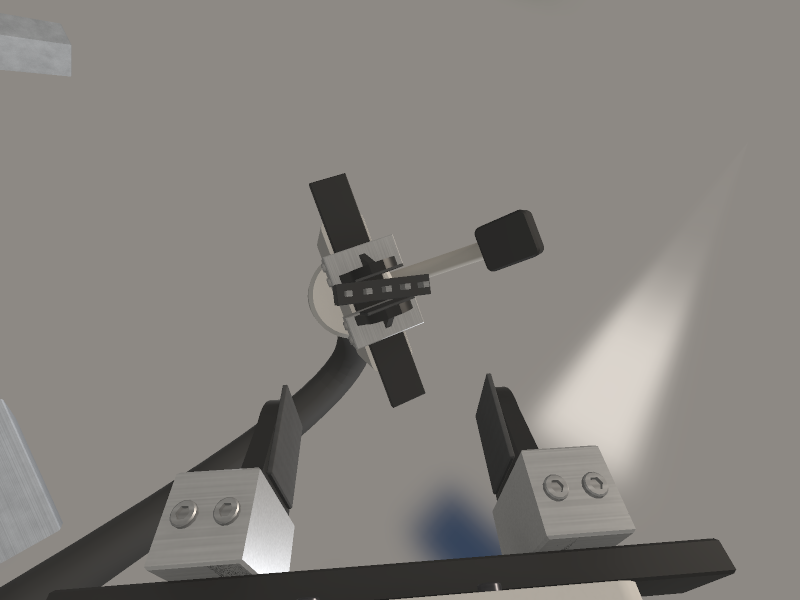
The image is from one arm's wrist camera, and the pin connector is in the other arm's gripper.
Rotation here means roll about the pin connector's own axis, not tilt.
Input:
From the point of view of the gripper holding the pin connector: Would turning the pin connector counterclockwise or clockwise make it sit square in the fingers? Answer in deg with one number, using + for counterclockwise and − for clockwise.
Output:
-13
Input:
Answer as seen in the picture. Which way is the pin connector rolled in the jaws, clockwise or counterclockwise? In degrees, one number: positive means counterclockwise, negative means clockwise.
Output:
-13
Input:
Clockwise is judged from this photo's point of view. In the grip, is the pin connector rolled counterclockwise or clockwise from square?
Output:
Clockwise
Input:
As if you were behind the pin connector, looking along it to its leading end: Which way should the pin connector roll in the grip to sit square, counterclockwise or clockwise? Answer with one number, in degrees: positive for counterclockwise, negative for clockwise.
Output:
-13
